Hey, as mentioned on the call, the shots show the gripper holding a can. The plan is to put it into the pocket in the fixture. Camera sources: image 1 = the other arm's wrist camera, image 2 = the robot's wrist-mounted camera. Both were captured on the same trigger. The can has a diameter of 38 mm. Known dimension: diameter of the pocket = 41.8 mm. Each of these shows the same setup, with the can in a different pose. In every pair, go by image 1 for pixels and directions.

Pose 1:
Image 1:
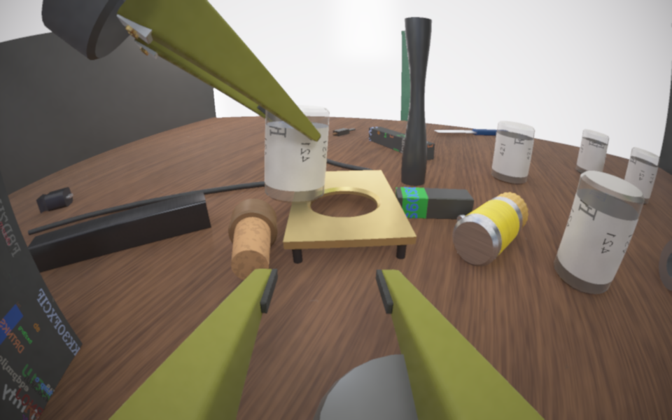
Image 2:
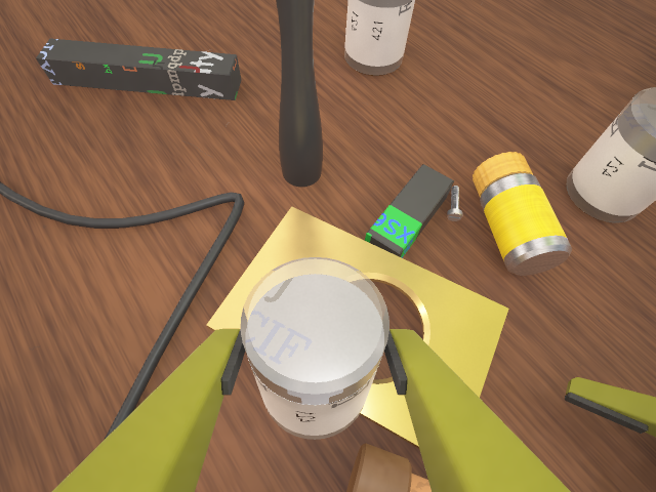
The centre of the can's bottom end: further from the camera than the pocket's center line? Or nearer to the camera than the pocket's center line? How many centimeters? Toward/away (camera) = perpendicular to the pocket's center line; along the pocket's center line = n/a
1.00 cm further

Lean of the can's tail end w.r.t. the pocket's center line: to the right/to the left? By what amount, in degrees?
5.6 degrees right
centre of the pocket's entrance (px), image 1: (343, 200)

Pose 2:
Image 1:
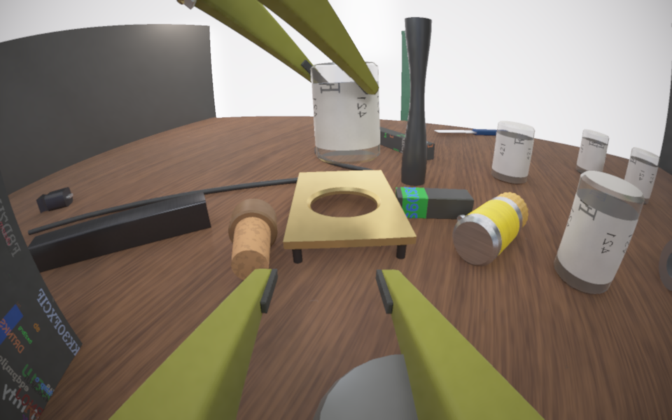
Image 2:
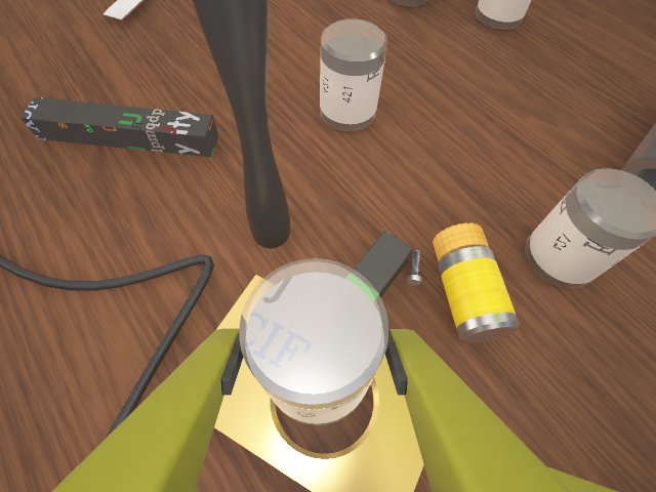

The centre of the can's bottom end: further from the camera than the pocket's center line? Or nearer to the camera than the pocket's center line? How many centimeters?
0.56 cm further

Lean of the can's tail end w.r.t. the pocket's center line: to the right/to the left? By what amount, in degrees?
1.6 degrees left
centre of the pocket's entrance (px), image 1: (343, 200)
